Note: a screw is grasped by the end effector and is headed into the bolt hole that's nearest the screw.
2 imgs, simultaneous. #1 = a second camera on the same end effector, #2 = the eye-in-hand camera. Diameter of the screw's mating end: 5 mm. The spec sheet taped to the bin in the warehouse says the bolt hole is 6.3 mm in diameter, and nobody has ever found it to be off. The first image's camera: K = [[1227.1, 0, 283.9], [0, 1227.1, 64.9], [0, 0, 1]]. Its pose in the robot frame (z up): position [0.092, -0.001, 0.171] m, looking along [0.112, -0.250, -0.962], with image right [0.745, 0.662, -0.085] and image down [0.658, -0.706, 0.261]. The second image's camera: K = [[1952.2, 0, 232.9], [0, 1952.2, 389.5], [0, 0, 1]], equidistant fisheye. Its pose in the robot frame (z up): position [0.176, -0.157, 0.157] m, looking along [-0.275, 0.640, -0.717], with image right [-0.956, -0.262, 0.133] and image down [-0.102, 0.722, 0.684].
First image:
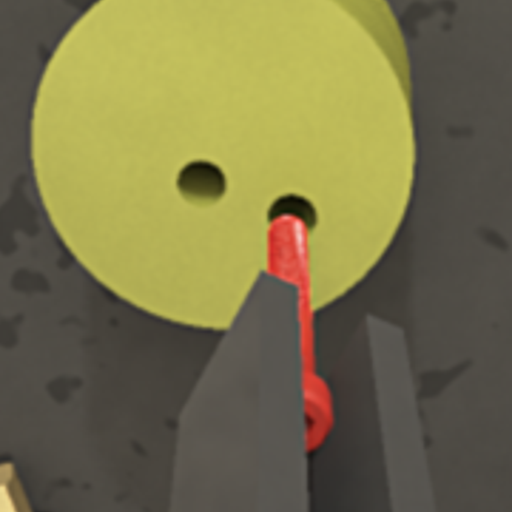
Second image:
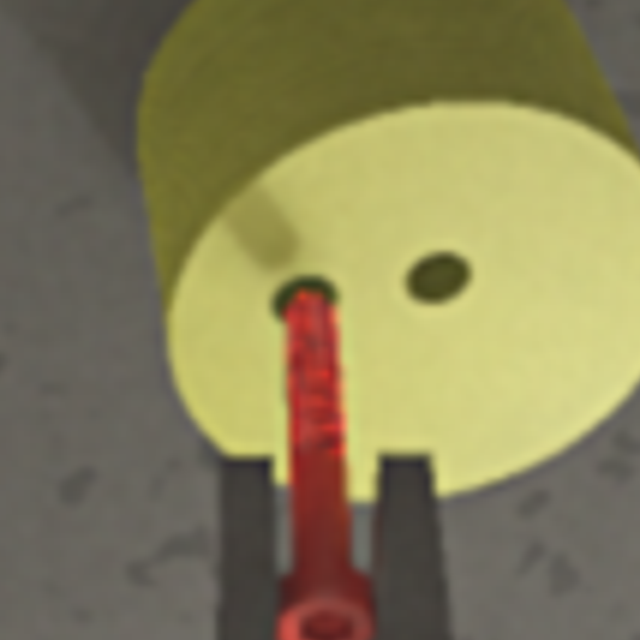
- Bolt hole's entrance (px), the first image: [292, 217]
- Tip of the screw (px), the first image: [287, 233]
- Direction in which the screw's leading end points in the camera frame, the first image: [-0.01, -0.36, 0.93]
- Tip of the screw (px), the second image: [310, 316]
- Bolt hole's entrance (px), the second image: [305, 301]
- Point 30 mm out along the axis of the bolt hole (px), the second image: [366, 550]
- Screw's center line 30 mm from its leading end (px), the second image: [322, 560]
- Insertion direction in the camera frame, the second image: [-0.13, -0.68, 0.72]
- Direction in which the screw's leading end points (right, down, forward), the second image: [0.00, -0.65, 0.76]
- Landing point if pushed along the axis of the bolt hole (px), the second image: [305, 293]
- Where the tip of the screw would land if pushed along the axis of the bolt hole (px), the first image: [289, 224]

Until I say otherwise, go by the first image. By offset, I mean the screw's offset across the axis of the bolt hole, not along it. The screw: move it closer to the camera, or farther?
Closer

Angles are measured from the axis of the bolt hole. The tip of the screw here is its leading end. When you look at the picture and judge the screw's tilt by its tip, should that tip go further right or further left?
The tip should go further right.

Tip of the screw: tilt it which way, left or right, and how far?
6.6° to the right

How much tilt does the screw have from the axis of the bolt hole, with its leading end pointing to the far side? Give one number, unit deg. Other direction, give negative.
-5.0
